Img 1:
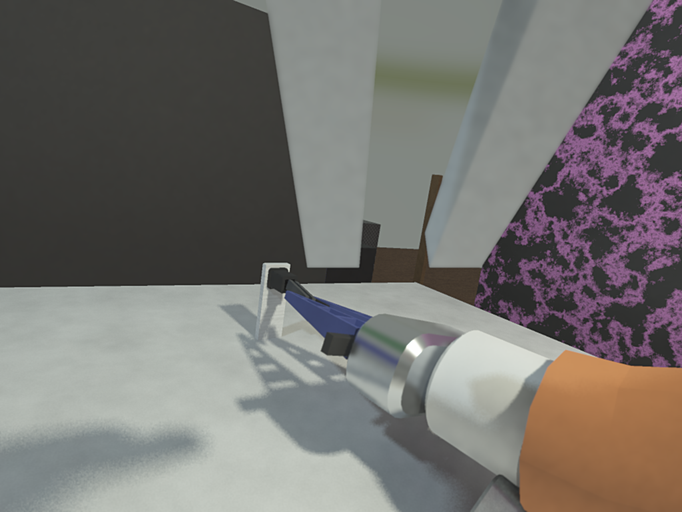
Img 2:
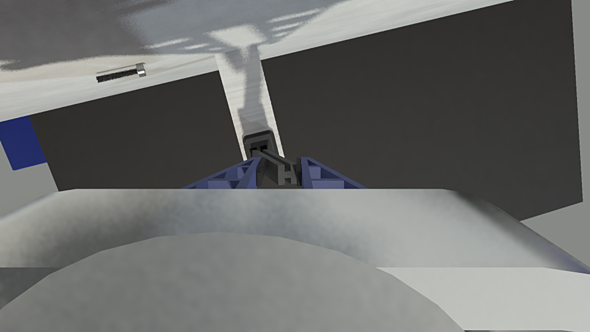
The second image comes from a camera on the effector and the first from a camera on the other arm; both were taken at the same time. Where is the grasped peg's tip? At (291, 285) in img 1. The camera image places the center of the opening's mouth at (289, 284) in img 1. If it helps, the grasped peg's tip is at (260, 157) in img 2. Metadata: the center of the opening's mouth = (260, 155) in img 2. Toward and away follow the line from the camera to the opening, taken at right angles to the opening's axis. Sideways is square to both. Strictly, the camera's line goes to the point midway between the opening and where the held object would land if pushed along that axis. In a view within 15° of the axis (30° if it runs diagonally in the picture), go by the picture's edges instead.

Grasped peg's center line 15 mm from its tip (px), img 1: (296, 290)
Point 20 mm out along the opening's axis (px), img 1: (302, 291)
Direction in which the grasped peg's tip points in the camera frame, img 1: [-0.38, -0.20, 0.91]
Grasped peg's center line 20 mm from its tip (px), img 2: (270, 163)
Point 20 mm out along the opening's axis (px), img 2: (258, 163)
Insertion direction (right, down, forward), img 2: [-0.06, -0.23, 0.97]
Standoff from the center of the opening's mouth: 4 mm
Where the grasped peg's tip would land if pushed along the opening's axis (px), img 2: (260, 156)
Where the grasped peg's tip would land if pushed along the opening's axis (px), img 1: (289, 284)

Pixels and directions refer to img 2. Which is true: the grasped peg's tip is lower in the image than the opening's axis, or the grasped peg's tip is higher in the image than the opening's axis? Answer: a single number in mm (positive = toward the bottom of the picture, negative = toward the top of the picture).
1

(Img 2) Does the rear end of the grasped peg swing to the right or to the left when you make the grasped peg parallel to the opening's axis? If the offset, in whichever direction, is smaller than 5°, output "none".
Left

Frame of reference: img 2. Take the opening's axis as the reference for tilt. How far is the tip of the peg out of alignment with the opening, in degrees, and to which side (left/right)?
16 degrees, left

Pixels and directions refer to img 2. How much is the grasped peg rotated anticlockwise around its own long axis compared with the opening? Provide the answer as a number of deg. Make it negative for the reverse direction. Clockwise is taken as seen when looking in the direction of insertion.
-13

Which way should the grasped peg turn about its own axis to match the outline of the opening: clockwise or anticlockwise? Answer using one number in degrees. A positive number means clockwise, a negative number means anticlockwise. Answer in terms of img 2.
-13

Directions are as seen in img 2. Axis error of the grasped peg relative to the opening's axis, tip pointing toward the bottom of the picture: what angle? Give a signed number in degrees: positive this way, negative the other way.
3

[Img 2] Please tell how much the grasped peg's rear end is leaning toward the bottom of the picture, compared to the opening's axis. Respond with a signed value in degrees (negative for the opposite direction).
-3
